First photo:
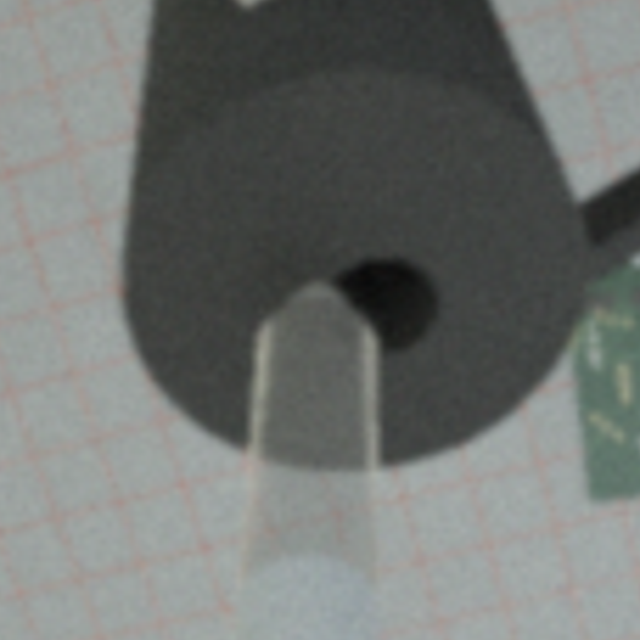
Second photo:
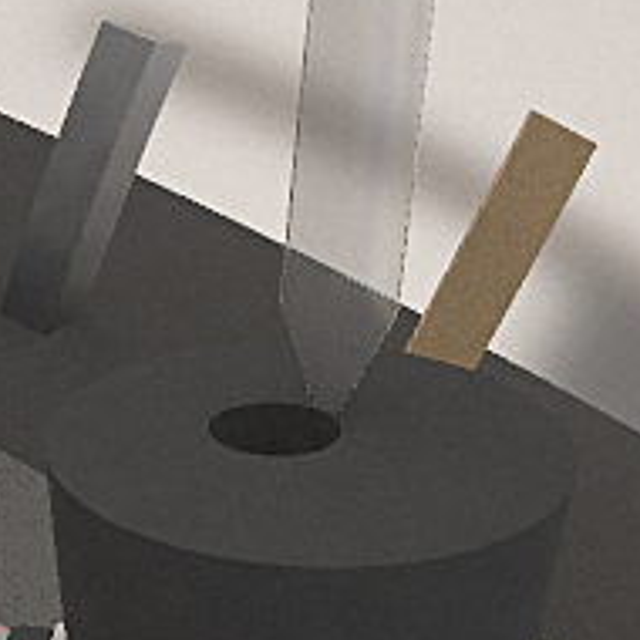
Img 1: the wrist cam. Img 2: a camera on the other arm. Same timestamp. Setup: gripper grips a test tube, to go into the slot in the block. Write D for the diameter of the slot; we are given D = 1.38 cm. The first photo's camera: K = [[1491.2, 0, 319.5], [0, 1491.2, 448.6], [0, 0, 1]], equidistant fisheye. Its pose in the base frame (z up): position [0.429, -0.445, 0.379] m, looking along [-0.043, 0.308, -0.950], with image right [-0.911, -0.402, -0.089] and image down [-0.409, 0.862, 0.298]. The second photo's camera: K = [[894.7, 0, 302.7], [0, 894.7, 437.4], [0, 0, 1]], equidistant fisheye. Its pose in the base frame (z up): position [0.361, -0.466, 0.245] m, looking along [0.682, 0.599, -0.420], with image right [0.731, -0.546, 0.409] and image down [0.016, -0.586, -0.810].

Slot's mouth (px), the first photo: [381, 307]
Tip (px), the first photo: [318, 294]
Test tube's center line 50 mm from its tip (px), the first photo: [309, 577]
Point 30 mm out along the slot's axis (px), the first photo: [407, 465]
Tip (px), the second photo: [327, 407]
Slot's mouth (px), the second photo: [274, 427]
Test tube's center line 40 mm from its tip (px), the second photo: [368, 33]
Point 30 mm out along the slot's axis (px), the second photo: [283, 134]
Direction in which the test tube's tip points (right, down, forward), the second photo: [-0.10, 0.93, 0.37]
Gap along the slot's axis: 0 mm
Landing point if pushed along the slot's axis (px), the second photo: [327, 409]
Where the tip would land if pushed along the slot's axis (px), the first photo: [318, 292]

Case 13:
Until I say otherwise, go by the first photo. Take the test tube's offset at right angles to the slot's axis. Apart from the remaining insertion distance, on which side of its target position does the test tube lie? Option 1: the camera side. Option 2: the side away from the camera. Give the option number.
1

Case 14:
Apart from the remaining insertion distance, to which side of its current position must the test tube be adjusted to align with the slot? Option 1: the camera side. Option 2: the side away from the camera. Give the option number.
2

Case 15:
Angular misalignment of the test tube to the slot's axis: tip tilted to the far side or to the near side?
Far side

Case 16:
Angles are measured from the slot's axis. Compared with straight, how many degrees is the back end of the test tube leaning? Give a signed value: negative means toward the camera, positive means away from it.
-2.1°

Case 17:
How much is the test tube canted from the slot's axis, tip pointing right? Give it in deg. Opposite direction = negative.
3.8

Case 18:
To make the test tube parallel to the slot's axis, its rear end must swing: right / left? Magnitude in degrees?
Right, 3.8°
